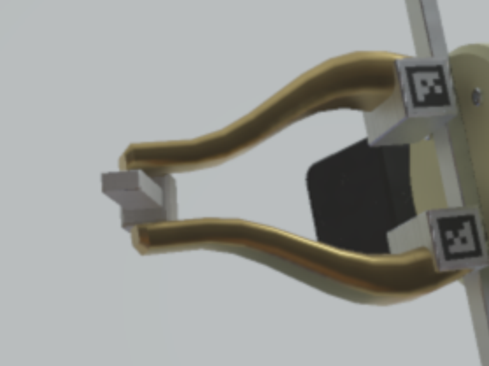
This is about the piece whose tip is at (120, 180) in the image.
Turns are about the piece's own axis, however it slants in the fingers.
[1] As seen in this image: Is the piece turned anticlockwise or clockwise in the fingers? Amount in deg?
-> 7° clockwise
